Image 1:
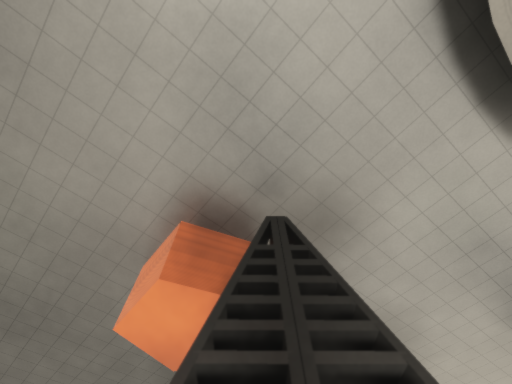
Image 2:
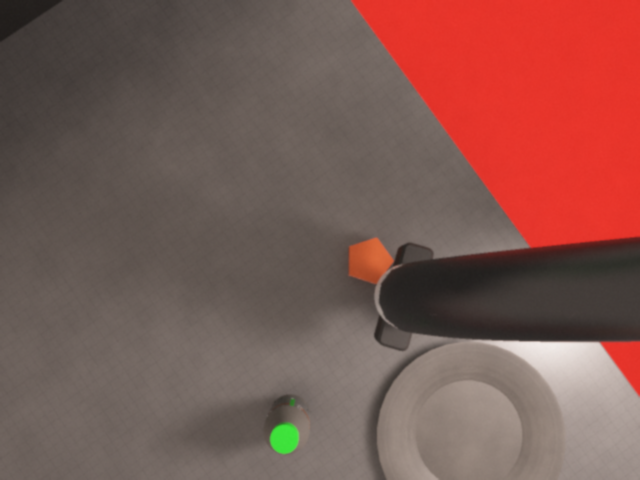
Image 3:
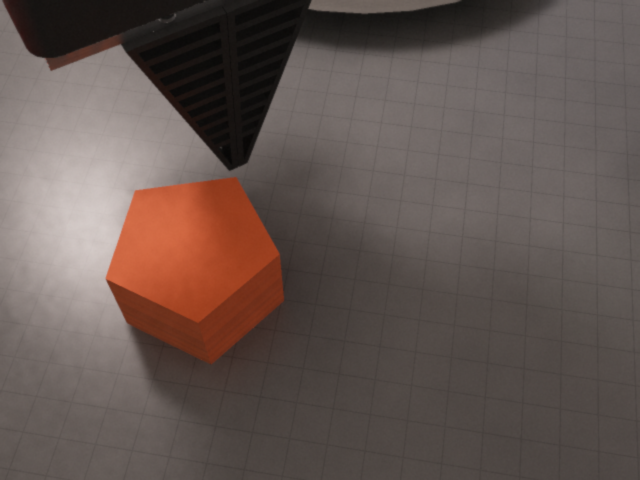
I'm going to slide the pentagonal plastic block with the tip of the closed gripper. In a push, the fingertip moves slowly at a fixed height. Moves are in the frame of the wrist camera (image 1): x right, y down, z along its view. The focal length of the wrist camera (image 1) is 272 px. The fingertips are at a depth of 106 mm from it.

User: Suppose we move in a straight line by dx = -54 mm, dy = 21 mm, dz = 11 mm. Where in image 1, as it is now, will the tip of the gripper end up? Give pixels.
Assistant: (147, 270)

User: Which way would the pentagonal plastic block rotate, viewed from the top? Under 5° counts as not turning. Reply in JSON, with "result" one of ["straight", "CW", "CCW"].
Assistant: {"result": "CCW"}
